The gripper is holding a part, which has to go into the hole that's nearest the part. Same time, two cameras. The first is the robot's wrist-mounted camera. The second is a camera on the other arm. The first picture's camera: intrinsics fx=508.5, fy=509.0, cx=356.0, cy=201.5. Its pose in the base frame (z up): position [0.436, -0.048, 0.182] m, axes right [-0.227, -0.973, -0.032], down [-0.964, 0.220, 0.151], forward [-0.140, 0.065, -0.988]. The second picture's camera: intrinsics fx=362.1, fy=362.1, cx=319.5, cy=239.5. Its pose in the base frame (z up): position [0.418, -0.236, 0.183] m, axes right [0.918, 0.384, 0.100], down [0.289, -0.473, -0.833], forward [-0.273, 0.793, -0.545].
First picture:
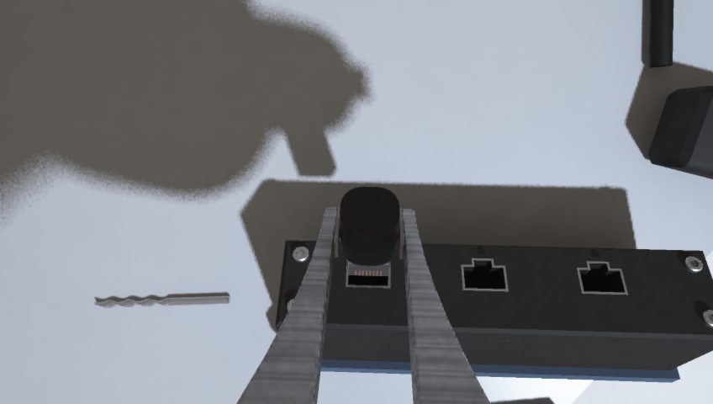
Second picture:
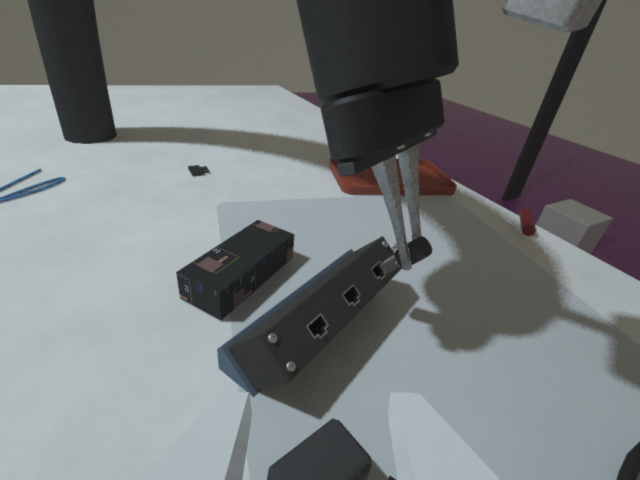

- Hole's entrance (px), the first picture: (368, 274)
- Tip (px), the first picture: (368, 265)
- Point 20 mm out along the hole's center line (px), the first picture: (368, 244)
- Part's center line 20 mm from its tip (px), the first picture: (369, 235)
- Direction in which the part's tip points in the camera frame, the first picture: [0.01, 0.49, 0.87]
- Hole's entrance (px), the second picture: (378, 269)
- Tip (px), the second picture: (385, 266)
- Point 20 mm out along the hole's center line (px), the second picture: (400, 259)
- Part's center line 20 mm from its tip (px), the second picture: (408, 254)
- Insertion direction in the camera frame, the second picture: [-0.59, 0.38, 0.71]
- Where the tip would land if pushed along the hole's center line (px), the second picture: (378, 269)
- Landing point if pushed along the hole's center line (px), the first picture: (368, 274)
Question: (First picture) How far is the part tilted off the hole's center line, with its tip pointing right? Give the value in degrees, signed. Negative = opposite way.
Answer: 0
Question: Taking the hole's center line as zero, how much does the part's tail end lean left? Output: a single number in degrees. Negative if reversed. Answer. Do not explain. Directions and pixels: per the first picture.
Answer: 0
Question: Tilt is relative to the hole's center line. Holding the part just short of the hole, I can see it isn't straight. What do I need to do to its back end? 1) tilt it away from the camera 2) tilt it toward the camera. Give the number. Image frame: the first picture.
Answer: 1
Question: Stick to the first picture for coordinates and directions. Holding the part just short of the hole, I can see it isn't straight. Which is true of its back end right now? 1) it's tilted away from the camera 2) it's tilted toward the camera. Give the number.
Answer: 2
